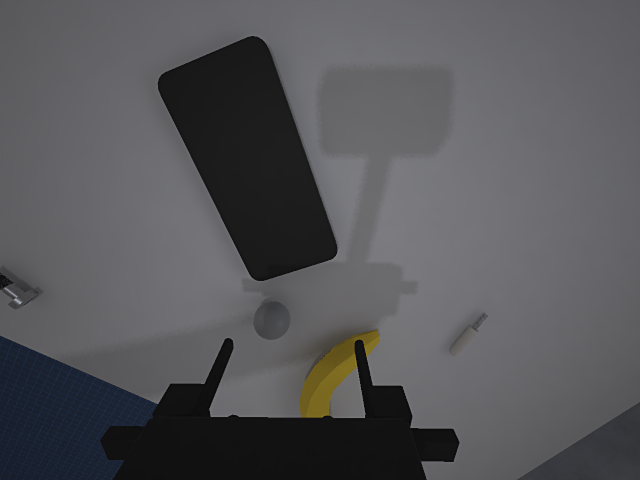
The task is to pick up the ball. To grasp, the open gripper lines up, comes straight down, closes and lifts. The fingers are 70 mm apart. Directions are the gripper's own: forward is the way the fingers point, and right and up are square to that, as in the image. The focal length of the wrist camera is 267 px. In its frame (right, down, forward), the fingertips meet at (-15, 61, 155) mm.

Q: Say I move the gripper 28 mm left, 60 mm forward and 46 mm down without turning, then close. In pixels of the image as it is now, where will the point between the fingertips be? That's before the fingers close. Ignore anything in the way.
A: (268, 335)

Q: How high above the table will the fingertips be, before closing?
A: 30 mm

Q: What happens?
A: It slips out of the fingers as they lift.

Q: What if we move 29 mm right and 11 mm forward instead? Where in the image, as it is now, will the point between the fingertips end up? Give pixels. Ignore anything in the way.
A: (342, 332)

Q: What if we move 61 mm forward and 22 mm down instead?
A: (300, 311)
